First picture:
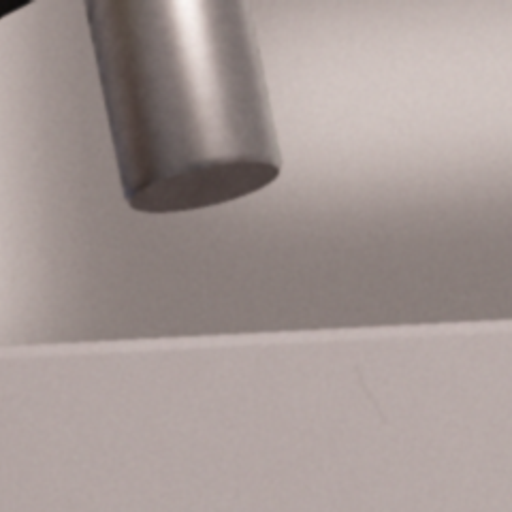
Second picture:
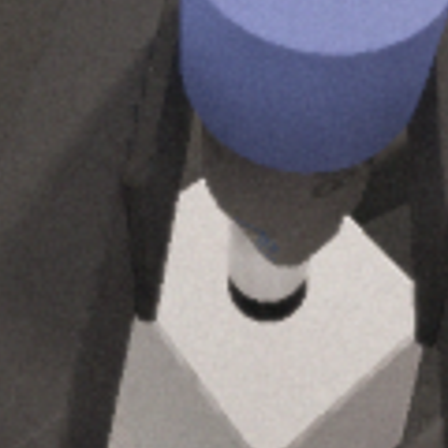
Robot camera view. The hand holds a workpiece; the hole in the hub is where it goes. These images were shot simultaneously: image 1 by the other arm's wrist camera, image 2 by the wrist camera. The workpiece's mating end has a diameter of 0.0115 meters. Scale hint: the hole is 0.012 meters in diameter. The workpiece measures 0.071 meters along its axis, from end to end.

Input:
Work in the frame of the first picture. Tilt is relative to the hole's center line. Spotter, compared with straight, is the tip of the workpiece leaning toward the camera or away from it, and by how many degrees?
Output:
Toward the camera, 4.4°
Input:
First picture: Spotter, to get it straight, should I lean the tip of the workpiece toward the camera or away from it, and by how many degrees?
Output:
Away from the camera, 4.4°
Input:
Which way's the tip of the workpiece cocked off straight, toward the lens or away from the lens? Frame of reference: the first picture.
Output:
Toward
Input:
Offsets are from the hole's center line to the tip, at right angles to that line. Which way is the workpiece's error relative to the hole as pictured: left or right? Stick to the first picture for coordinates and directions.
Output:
Left
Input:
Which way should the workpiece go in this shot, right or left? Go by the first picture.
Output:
It should go right.
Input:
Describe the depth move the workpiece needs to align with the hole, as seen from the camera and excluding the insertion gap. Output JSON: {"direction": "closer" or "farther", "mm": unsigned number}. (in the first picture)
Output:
{"direction": "closer", "mm": 2.5}
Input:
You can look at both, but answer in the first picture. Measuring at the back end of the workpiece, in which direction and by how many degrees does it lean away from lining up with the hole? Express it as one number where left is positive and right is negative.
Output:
+9.0°
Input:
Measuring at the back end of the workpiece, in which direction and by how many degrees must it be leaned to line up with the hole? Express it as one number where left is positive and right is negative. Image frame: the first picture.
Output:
-9.0°
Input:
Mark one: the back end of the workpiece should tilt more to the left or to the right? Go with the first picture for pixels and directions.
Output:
right
